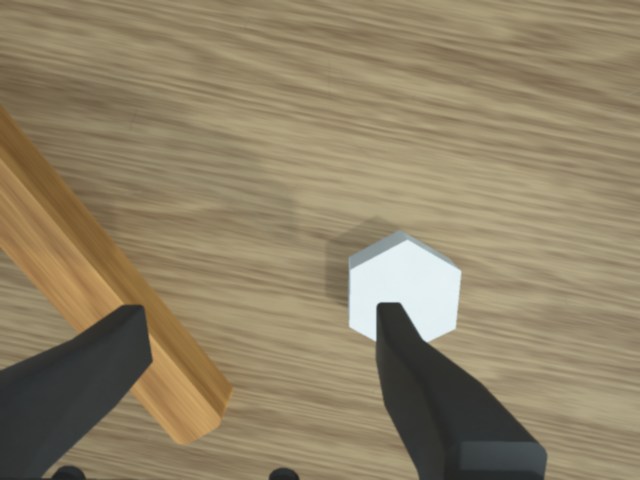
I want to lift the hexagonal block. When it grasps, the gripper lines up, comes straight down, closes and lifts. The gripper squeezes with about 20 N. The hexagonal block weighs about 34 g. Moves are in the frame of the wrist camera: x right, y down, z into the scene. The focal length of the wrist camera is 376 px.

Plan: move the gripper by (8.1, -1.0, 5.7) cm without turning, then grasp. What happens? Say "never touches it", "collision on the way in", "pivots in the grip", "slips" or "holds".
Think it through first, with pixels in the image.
Open fingertips: (368, 285) and (527, 283)
Their height above the table: 0.4 cm
Way in: a finger hits the hexagonal block at (371, 276).
Answer: collision on the way in

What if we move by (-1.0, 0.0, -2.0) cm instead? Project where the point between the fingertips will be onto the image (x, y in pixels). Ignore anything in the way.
(213, 352)

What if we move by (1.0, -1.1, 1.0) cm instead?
(294, 297)

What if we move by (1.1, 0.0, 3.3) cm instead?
(298, 313)

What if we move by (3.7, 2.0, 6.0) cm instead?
(355, 343)

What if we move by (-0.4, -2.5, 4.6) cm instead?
(267, 253)

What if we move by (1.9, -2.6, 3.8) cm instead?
(317, 252)

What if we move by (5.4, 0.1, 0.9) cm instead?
(414, 331)
